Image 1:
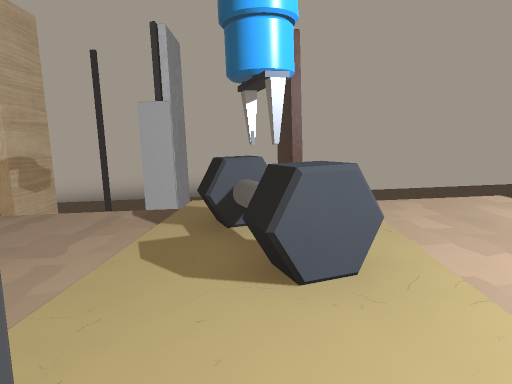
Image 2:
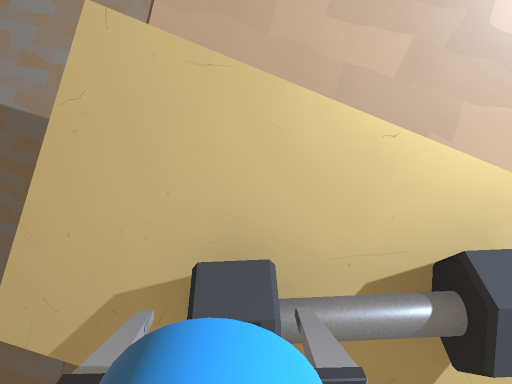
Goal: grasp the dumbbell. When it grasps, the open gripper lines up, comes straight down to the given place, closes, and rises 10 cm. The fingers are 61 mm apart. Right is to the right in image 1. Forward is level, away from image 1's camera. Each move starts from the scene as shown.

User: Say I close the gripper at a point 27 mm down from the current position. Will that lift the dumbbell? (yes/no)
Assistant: no

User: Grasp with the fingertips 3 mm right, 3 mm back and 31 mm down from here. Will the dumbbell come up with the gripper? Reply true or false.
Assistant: false

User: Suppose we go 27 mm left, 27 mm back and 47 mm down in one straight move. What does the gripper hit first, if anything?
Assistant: The dumbbell

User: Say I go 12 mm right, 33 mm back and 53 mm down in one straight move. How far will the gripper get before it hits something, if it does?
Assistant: About 31 mm

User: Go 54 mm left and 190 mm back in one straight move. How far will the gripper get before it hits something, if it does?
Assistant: All the way

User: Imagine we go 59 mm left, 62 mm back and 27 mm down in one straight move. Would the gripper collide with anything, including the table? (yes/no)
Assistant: yes
